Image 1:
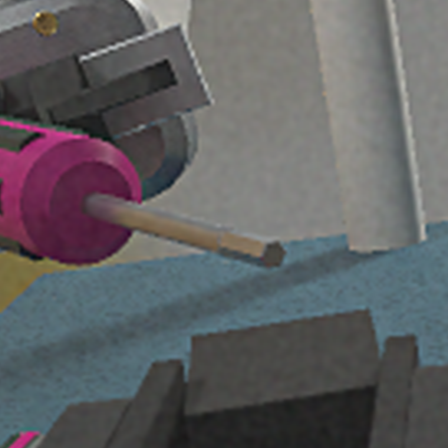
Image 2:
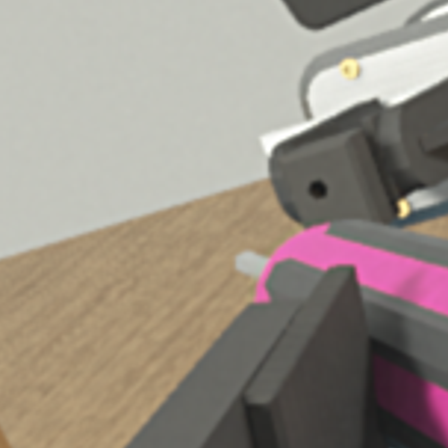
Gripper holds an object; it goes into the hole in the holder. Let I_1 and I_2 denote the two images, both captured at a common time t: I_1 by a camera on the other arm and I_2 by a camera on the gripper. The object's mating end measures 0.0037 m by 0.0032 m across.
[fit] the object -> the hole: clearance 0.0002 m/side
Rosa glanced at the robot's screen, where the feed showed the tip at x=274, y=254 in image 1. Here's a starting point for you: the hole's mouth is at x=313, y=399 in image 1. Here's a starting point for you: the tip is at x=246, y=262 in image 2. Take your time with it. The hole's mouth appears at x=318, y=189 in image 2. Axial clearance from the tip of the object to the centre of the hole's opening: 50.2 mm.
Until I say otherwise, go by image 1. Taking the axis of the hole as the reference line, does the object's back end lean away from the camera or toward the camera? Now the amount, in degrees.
away, 5°

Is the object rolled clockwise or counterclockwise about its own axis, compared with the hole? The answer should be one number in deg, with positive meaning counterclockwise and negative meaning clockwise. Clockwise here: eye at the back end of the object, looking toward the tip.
6

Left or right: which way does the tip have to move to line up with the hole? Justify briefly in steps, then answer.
Tip at x=274, y=254, hole at x=313, y=399
Gap along the axis ≈ 50.2 mm
Pushed straight in, it lands at x=284, y=432
Its miss has a component of 31.8 px left
Scale that way ≈ 11.77 px/mm
Offset = 31.8 / 11.77 = 2.7 mm
So: right

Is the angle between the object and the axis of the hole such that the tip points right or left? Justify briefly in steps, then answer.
Tip at x=274, y=254
50 mm back along its center line: x=88, y=203
If it were straight, that would be at x=268, y=153
The difference has a component of 180.5 px left
At about 6.92 px/mm, that's 180.5 / 6.92 = 26.1 mm
Its back end leans asin(26.1 / 50) = 31° that way, so its tip points right
So: right

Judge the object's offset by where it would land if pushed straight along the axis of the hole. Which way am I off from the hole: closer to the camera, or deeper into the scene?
Deeper into the scene.

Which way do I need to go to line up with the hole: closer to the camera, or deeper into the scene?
Closer to the camera.
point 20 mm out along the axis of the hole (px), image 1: x=304, y=318
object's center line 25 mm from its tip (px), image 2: x=283, y=278
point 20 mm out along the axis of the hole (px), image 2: x=284, y=211
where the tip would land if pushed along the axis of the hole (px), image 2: x=336, y=198
